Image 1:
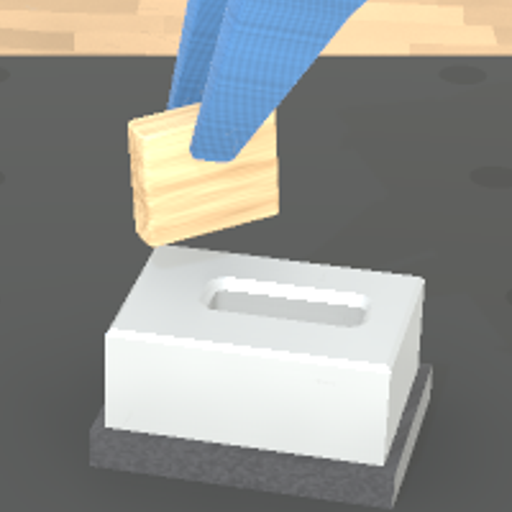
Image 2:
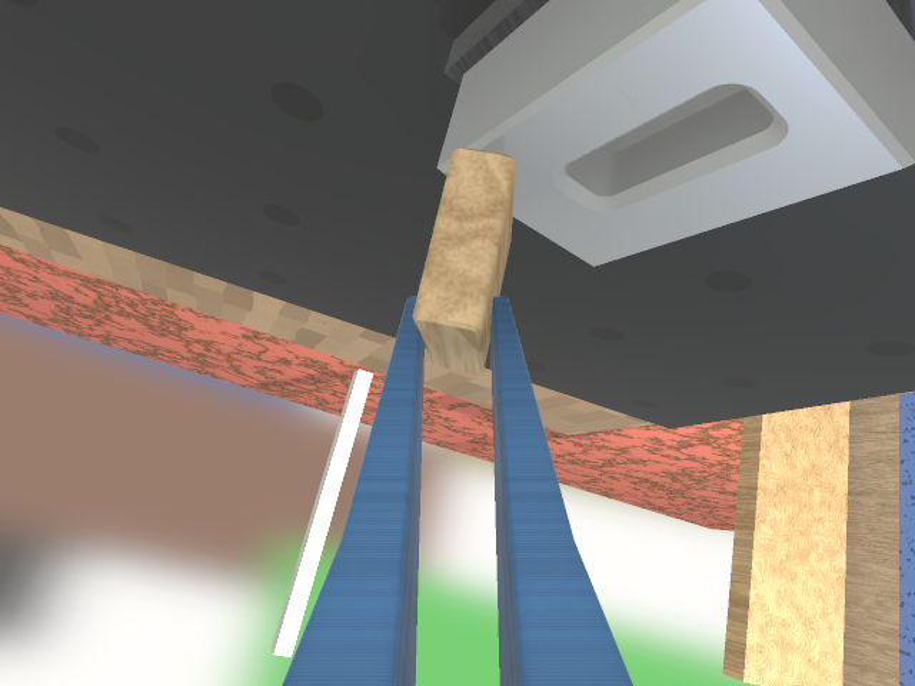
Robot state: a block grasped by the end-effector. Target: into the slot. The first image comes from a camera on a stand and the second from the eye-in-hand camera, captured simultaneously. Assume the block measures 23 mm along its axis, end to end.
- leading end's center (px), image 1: x=208, y=222
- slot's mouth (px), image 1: x=286, y=301
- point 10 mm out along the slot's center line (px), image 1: x=288, y=253
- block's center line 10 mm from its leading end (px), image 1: x=205, y=175
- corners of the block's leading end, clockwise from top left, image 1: x=137, y=231, x=262, y=198, x=278, y=214, x=152, y=248
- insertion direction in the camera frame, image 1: [-0.01, 0.83, 0.55]
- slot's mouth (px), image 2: x=655, y=159
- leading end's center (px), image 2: x=485, y=200
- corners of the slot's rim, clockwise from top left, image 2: x=556, y=178, x=733, y=88, x=780, y=134, x=600, y=209
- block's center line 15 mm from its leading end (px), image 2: x=464, y=295
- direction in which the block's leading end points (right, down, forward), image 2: [0.21, -0.95, 0.23]
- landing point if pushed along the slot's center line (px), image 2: x=496, y=159
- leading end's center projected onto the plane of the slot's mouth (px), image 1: x=207, y=257
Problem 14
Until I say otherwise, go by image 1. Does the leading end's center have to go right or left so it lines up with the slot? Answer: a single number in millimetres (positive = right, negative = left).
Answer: 15
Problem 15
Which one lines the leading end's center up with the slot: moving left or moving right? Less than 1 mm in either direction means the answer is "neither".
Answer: right
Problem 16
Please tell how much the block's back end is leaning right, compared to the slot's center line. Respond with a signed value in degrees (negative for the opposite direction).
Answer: -4
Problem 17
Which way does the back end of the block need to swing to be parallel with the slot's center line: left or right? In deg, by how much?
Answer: 4 degrees right
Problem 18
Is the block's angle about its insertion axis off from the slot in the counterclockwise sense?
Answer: Yes.
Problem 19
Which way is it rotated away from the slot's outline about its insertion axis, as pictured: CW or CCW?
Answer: CCW
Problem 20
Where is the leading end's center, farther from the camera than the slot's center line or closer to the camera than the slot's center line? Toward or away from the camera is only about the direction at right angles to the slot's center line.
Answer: farther
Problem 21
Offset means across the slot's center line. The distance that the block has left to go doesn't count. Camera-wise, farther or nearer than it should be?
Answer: Farther
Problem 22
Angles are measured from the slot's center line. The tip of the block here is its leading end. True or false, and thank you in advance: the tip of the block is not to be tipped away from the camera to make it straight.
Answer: True
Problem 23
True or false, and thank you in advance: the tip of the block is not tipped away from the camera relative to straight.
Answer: False
